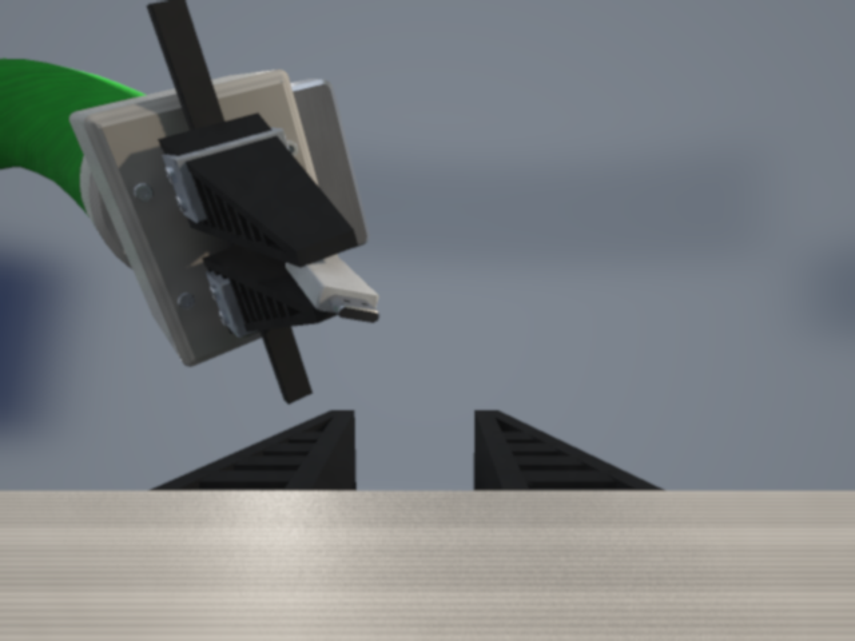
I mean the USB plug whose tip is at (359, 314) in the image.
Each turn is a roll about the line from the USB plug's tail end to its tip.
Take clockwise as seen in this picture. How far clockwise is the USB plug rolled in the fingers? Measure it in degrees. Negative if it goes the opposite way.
30
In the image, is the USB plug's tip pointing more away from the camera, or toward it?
Toward
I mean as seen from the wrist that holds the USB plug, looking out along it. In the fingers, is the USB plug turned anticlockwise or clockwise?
Anticlockwise
